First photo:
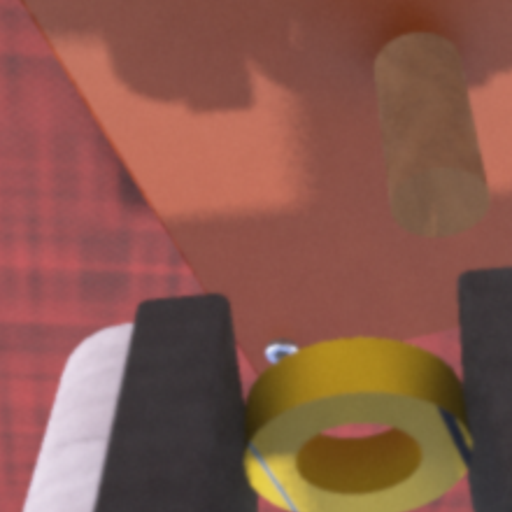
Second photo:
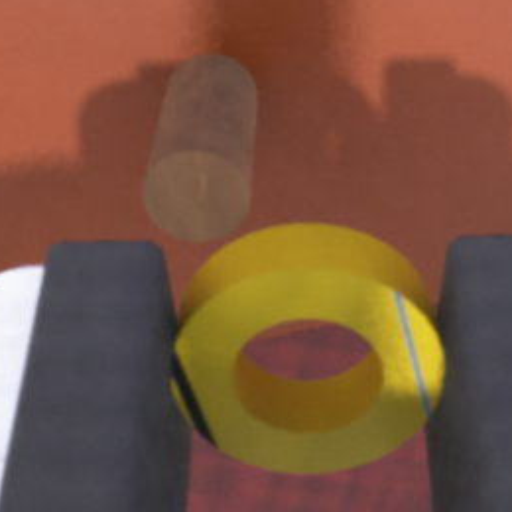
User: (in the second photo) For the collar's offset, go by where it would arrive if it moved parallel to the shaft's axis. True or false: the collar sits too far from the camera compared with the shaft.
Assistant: False

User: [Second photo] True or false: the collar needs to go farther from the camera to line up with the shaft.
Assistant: True

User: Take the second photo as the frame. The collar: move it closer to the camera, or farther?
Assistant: Farther

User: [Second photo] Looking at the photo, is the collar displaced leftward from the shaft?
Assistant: No

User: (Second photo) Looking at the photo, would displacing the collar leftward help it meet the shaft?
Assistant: Yes
